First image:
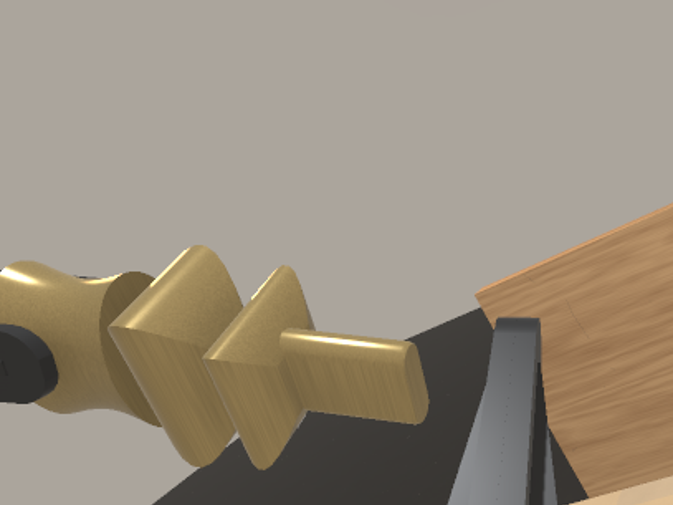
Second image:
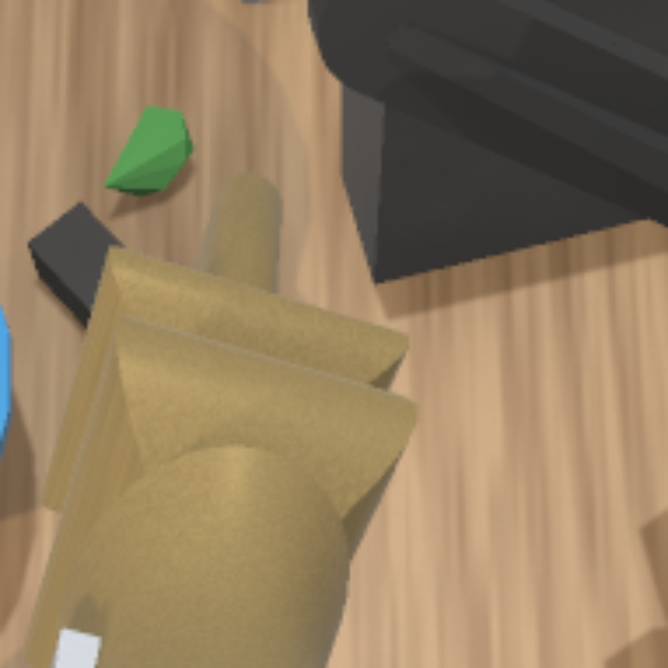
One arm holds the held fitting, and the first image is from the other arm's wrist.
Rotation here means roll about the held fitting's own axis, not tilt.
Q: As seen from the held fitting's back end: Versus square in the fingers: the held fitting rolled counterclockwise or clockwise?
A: clockwise
